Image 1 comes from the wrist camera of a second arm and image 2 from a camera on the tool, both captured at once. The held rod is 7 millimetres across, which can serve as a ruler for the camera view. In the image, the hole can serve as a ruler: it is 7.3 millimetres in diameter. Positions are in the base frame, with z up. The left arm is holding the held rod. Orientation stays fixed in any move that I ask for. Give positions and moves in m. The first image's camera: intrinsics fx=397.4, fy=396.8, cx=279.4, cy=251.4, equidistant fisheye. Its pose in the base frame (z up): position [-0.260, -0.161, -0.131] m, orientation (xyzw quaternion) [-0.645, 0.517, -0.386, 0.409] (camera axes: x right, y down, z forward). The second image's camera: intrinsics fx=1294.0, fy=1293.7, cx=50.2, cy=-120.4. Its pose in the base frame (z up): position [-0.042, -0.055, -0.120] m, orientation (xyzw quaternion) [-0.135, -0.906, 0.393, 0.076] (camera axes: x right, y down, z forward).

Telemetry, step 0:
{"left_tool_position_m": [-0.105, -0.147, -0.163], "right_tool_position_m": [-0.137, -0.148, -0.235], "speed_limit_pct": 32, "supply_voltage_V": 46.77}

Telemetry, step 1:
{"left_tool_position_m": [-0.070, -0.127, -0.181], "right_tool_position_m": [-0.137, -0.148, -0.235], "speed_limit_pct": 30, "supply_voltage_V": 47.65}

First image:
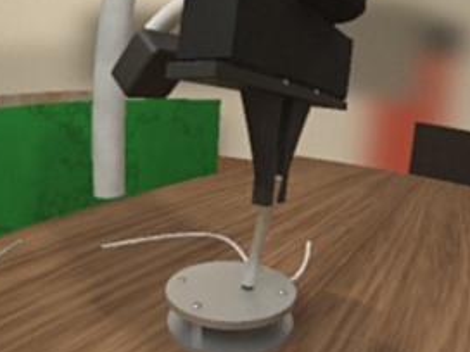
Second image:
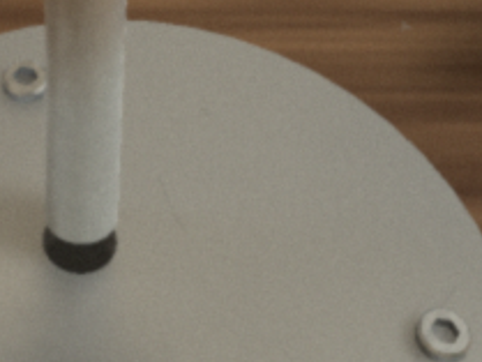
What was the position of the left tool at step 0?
[-0.105, -0.147, -0.163]
